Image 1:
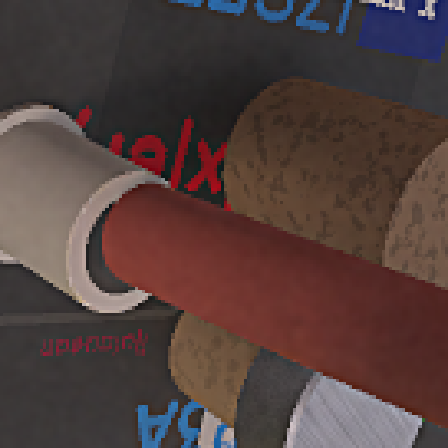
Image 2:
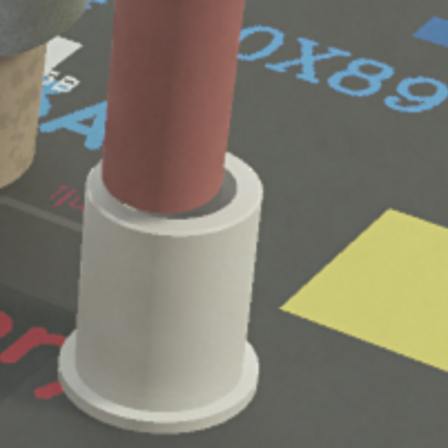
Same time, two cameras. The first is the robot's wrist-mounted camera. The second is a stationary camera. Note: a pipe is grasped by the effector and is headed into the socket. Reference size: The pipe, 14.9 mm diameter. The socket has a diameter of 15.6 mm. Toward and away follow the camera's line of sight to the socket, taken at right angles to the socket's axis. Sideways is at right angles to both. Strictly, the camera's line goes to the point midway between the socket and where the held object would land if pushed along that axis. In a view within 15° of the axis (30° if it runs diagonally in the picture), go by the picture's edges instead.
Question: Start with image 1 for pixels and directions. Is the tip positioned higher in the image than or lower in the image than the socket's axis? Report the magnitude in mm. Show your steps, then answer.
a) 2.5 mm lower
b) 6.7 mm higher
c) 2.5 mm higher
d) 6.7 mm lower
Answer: Tip at x=144, y=234, socket at x=127, y=244
Gap along the axis ≈ 2.6 mm
Pushed straight in, it lands at x=133, y=228
Its miss has a component of 17.1 px toward the top of the picture
Scale that way ≈ 6.92 px/mm
Offset = 17.1 / 6.92 = 2.5 mm
Final answer: c
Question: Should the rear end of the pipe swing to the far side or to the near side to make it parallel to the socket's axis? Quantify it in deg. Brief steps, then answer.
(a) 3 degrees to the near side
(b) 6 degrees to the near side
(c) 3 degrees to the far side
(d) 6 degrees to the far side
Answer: Tip at x=144, y=234
50 mm back along its center line: x=390, y=335
If it were straight, that would be at x=401, y=372
The difference has a component of 23.8 px to the near side
At about 4.66 px/mm, that's 23.8 / 4.66 = 5.1 mm
Its rear end leans asin(5.1 / 50) = 6° that way, so its tip points to the far side
Final answer: d
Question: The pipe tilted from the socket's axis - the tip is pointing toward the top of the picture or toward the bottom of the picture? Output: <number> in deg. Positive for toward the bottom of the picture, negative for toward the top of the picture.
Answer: 4
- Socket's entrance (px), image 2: x=173, y=185
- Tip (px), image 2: x=161, y=174
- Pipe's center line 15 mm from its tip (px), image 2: x=171, y=76
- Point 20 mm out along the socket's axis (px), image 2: x=186, y=42
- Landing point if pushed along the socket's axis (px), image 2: x=160, y=192
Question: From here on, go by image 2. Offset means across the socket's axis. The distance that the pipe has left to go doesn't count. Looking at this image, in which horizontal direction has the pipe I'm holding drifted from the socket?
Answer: To the left.
